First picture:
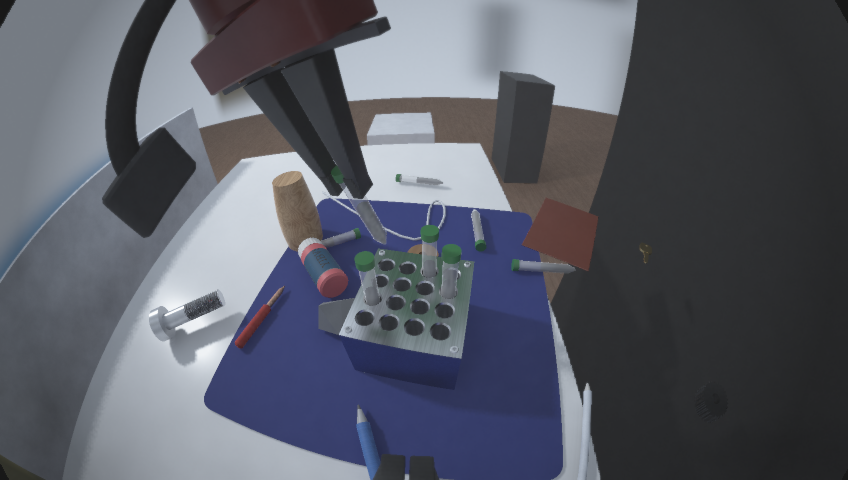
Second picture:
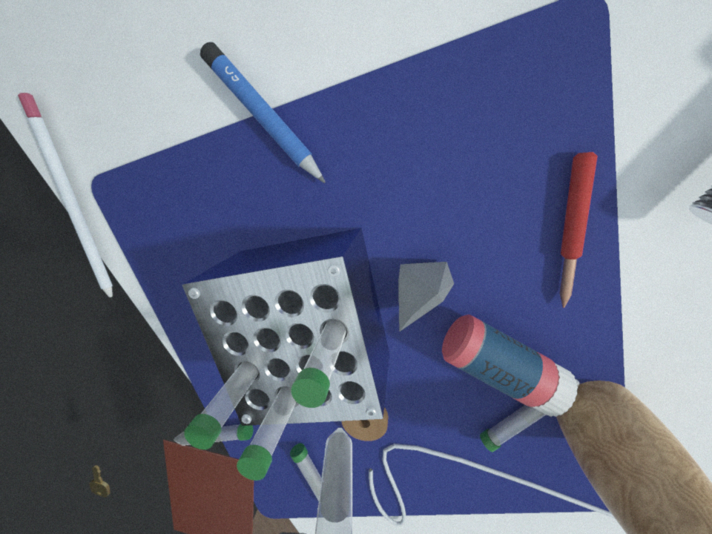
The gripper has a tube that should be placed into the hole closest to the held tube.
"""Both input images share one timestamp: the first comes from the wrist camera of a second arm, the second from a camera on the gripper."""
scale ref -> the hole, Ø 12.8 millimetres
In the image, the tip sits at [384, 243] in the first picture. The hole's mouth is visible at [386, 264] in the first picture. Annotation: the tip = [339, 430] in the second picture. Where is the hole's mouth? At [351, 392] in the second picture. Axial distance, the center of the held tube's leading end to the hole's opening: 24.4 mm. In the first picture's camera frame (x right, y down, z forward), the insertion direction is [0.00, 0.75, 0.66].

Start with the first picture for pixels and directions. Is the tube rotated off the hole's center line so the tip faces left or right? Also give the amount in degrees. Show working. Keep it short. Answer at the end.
Tip at [384, 243]
30 mm back along its center line: [369, 218]
If it were straight, that would be at [381, 212]
The difference has a component of 12.1 px left
At about 1.37 px/mm, that's 12.1 / 1.37 = 8.8 mm
Its back end leans asin(8.8 / 30) = 17° that way, so its tip points right
Answer: right, 17°

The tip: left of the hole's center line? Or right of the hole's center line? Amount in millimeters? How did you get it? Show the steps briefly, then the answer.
Tip at [384, 243], hole at [386, 264]
Gap along the axis ≈ 24.4 mm
Pushed straight in, it lands at [387, 264]
Its miss has a component of 1.2 px right
Scale that way ≈ 1.18 px/mm
Offset = 1.2 / 1.18 = 1.0 mm
Answer: right, 1.0 mm

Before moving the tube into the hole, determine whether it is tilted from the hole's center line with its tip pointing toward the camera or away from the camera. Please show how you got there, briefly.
Tip at [384, 243]
30 mm back along its center line: [369, 218]
If it were straight, that would be at [381, 212]
The difference has a component of 2.9 px toward the camera
At about 0.79 px/mm, that's 2.9 / 0.79 = 3.7 mm
Its back end leans asin(3.7 / 30) = 7° that way, so its tip points away from the camera
Answer: away
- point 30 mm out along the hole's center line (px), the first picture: [382, 237]
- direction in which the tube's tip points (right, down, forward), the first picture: [0.27, 0.60, 0.76]
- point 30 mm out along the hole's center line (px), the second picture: [339, 440]
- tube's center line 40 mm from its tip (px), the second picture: [335, 502]
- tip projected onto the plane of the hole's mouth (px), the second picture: [349, 392]
